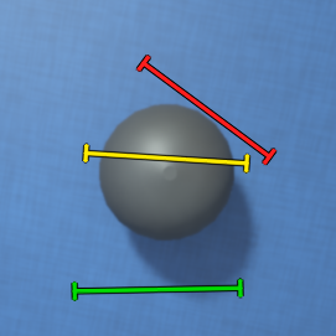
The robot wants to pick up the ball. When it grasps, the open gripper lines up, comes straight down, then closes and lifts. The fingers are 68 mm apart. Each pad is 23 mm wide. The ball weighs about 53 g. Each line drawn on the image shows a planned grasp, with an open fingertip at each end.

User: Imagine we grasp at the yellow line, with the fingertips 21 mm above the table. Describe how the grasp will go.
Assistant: It's held firmly, and lifts cleanly.
